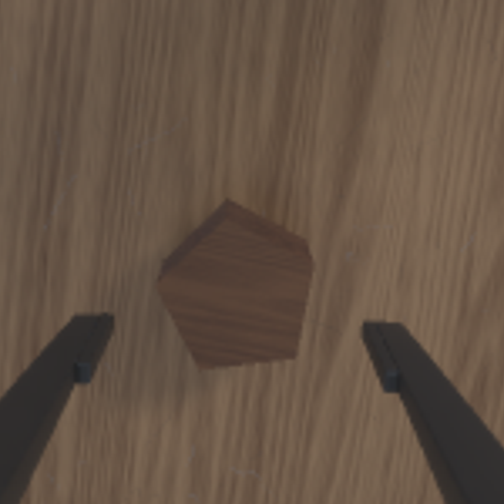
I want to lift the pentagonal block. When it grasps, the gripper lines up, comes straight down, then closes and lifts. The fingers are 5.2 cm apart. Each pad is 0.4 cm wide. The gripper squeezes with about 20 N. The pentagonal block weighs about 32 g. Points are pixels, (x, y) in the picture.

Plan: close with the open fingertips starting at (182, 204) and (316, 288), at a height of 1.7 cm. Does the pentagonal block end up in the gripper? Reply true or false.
true
